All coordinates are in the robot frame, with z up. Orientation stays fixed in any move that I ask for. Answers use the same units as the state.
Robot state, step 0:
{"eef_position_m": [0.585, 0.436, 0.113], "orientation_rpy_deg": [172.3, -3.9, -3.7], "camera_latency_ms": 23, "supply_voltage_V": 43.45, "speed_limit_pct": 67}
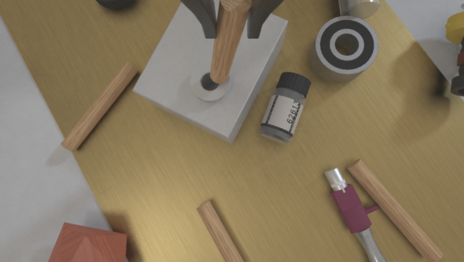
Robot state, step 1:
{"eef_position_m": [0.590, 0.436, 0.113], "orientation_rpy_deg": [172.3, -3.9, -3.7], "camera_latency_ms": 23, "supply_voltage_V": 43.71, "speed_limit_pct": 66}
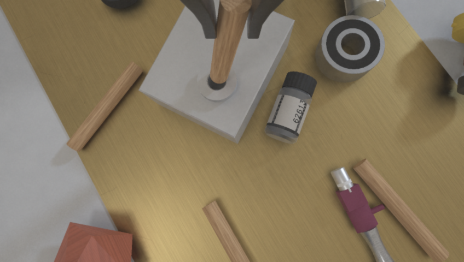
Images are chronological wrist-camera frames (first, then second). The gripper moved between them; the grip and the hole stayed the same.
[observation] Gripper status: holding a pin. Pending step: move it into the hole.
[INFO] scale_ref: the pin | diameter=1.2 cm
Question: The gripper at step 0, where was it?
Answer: [0.585, 0.436, 0.113]
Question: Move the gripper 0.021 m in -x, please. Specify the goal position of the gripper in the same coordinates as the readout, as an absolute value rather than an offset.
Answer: [0.569, 0.436, 0.113]
